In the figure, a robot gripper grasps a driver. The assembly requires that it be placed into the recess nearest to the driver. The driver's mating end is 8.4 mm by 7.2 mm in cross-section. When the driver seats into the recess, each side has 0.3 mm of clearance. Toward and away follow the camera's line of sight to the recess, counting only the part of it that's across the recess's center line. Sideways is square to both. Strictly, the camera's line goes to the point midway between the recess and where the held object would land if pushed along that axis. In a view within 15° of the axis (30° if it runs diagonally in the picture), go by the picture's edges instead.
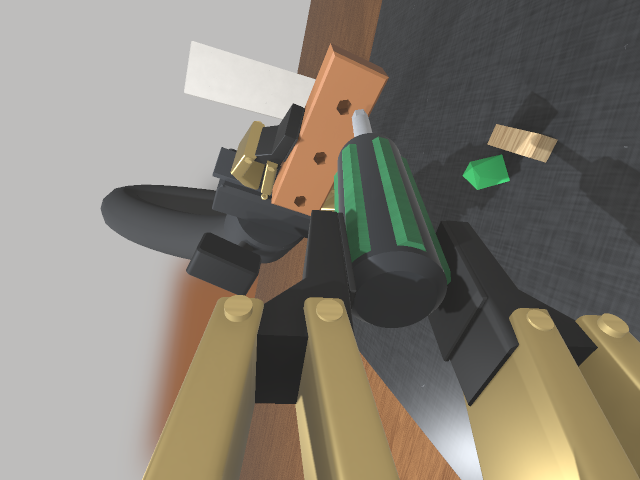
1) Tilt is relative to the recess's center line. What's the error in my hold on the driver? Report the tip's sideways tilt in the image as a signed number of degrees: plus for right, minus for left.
3°
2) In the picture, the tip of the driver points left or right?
right
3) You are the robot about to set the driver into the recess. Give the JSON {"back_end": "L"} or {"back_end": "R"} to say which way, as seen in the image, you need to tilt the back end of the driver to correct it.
{"back_end": "R"}
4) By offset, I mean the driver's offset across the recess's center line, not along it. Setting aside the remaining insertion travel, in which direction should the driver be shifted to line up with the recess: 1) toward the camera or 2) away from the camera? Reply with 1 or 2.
1
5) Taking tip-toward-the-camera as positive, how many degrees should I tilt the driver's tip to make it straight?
4 degrees
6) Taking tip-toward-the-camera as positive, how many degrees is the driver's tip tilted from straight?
-4 degrees
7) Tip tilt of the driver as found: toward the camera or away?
As found, the tip is tilted 4° away from the camera.
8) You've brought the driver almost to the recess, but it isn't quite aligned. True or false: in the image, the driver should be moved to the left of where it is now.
True
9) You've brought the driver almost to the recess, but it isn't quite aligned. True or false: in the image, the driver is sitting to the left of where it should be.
False
